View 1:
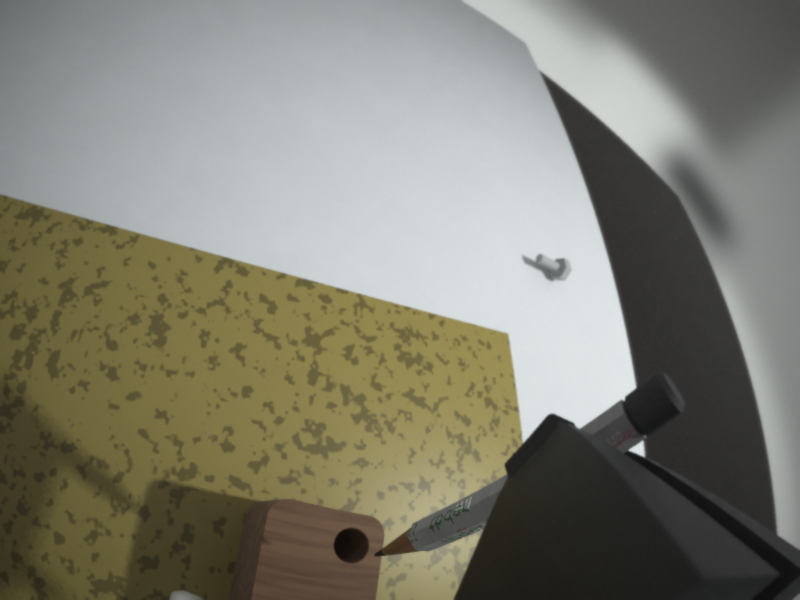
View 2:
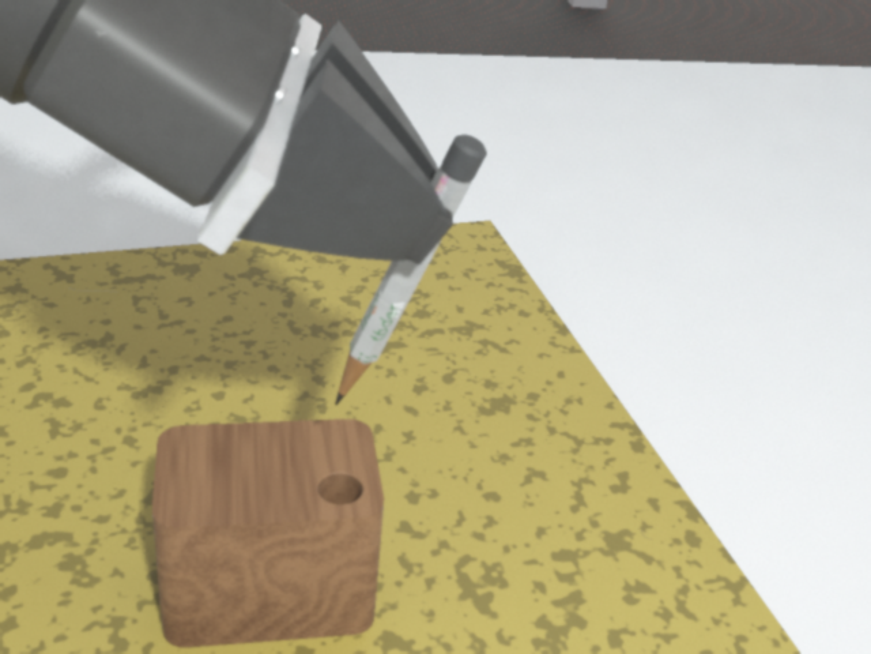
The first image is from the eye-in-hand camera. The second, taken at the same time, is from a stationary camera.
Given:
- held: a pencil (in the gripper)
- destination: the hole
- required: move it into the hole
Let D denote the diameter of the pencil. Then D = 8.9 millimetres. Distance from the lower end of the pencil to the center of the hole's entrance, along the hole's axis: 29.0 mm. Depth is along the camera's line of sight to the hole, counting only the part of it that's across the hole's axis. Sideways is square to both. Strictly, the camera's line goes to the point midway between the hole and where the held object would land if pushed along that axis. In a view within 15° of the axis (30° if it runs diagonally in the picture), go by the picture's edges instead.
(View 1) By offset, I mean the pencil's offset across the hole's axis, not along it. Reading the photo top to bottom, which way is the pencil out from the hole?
Toward the bottom
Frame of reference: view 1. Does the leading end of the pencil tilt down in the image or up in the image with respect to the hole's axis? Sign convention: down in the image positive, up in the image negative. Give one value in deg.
18
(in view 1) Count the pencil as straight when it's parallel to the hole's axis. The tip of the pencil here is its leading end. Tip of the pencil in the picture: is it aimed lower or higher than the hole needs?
lower
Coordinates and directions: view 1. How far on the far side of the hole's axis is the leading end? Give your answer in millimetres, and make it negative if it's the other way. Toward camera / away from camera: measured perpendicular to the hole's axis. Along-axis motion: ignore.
-4.1
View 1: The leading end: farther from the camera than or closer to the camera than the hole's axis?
Closer
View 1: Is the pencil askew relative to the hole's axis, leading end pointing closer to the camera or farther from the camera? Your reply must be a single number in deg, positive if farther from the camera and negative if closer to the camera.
-7
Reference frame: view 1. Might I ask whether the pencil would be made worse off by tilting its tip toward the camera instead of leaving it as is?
Yes
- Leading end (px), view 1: [375, 555]
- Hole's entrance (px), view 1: [351, 545]
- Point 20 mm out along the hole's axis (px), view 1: [375, 549]
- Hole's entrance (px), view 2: [340, 488]
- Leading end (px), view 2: [336, 404]
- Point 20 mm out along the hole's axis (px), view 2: [342, 437]
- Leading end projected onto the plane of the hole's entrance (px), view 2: [332, 479]
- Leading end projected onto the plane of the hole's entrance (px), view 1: [340, 548]
